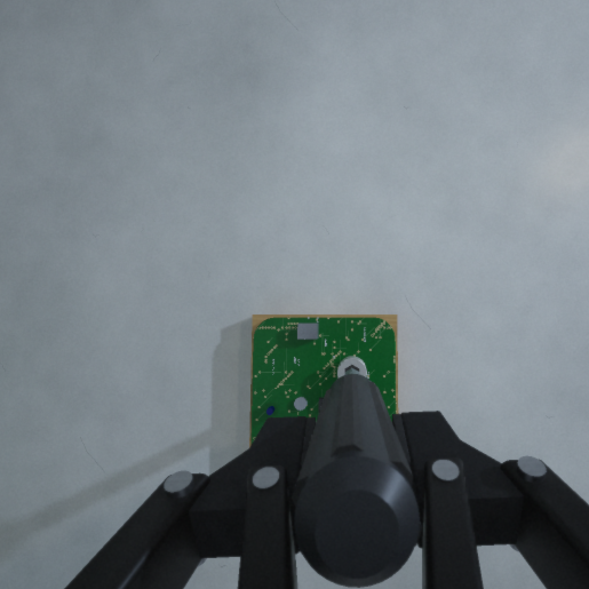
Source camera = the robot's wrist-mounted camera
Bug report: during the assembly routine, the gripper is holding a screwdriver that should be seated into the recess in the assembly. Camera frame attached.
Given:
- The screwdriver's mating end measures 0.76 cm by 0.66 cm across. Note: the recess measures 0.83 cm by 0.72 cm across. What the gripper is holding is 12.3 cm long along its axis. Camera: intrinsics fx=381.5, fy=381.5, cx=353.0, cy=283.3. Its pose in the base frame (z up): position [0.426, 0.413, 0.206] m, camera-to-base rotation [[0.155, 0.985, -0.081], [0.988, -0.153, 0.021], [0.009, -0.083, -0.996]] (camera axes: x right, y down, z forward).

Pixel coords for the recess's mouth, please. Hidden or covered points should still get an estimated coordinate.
(352, 373)
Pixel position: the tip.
(352, 376)
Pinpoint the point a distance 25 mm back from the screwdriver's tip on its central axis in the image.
(352, 386)
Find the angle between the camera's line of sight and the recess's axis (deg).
8
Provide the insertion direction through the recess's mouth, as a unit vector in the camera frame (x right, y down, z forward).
[-0.01, 0.08, 1.00]
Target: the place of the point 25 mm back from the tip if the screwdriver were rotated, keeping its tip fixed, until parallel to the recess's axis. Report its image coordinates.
(352, 386)
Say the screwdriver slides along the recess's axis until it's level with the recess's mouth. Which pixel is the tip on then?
(352, 372)
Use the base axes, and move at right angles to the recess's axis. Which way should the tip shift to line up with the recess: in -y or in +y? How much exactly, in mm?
0 mm
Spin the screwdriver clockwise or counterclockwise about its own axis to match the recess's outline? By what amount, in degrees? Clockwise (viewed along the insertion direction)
2° clockwise
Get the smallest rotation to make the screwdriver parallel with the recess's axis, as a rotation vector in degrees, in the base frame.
[0, 0, 0]
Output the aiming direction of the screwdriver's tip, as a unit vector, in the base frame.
[0.00, 0.00, -1.00]
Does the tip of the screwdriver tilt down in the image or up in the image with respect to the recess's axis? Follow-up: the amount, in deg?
0°
